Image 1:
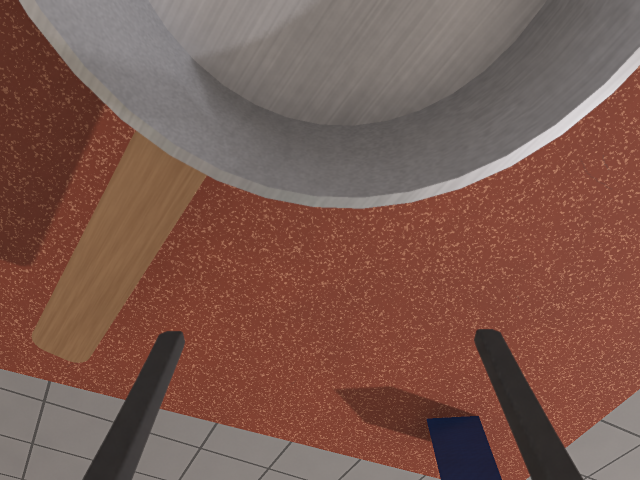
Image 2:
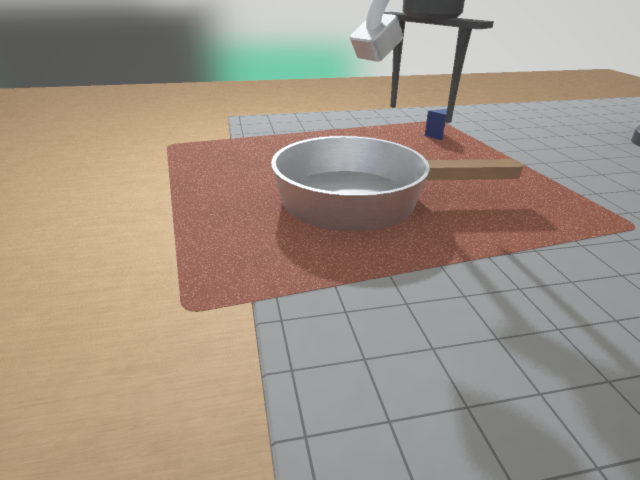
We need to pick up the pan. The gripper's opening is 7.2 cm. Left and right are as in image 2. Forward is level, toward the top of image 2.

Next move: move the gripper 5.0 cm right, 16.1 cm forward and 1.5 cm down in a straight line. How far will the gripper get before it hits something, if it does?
All the way
